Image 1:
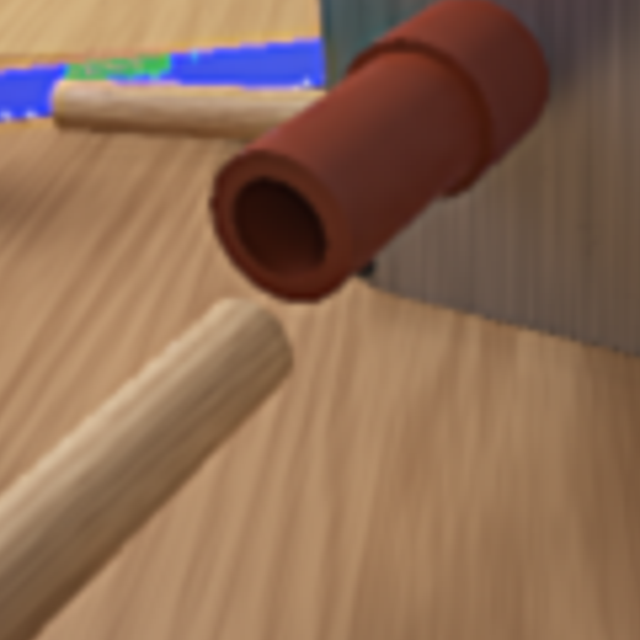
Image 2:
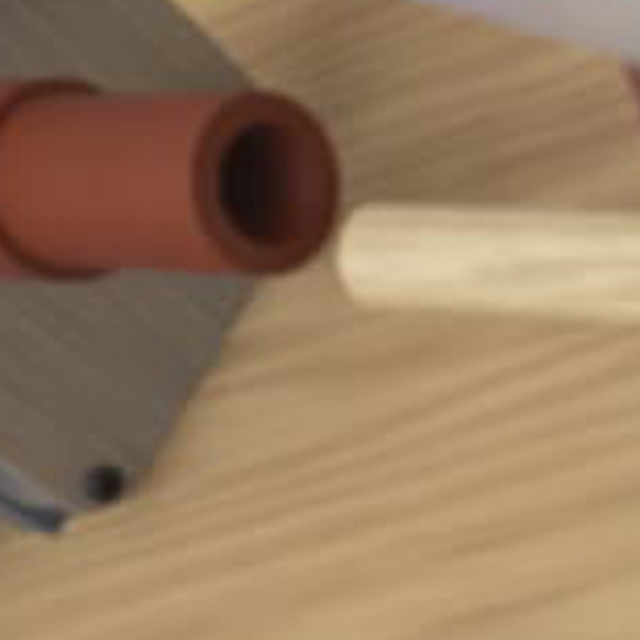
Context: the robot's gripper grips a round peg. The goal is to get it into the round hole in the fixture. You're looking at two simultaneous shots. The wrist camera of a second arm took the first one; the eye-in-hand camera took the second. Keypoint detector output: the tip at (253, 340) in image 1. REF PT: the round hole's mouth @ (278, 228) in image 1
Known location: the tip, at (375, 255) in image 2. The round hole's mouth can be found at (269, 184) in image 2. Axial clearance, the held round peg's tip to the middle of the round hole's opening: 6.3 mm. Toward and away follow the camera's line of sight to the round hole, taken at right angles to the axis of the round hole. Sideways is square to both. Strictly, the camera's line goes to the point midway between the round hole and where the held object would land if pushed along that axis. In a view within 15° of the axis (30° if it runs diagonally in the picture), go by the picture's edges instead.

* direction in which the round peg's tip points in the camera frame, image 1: [0.51, -0.38, 0.77]
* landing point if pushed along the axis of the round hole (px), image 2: (335, 253)
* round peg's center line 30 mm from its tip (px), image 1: (86, 499)
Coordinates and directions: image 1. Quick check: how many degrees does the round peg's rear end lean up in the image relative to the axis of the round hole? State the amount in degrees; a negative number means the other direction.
-1
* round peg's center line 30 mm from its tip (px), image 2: (590, 264)
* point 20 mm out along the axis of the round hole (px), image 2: (404, 186)
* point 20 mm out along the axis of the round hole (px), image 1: (173, 312)
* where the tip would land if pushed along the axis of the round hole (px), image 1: (283, 313)
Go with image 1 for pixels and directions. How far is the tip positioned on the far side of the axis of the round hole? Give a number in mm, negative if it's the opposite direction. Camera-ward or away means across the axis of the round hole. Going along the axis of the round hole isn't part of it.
8
